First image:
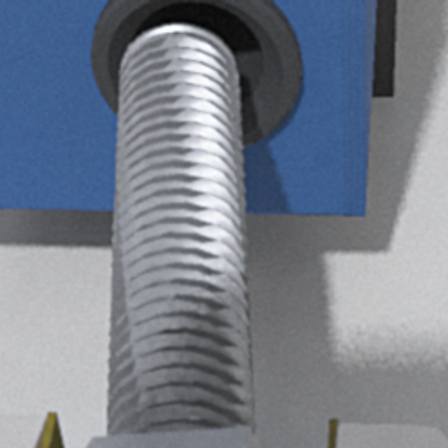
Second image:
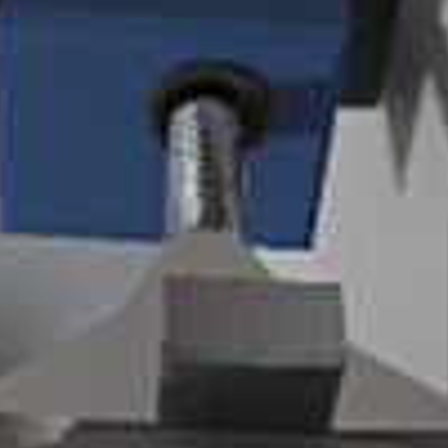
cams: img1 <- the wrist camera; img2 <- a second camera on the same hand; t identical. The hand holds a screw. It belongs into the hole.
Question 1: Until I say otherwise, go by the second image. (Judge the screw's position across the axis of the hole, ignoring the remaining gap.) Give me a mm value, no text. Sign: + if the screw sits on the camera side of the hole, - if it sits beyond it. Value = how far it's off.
-1.2
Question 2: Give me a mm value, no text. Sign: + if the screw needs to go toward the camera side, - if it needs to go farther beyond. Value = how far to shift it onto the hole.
1.2
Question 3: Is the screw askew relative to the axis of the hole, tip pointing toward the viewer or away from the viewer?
away
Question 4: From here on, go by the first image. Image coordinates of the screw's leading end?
(179, 72)
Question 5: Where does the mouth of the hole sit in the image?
(195, 71)
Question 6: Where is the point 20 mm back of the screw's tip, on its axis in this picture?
(180, 229)
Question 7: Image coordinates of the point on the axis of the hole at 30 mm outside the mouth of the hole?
(149, 322)
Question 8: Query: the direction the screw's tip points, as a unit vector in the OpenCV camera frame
[-0.08, -0.75, 0.66]
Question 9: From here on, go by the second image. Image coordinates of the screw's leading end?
(205, 127)
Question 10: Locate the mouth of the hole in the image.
(209, 118)
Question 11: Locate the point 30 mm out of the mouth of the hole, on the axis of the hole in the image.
(208, 275)
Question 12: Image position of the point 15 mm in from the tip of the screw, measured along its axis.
(205, 190)
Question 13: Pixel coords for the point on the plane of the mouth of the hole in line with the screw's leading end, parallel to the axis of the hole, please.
(205, 124)
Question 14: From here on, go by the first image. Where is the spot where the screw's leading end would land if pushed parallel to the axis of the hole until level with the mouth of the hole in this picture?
(180, 67)
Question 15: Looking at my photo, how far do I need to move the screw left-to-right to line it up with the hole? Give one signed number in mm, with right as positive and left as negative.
+1.3 mm
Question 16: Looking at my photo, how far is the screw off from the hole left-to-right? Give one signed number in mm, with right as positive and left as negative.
-1.3 mm
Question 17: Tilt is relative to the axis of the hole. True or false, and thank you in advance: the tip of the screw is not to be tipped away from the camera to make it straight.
True
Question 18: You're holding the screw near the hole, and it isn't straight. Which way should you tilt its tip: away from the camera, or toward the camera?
toward
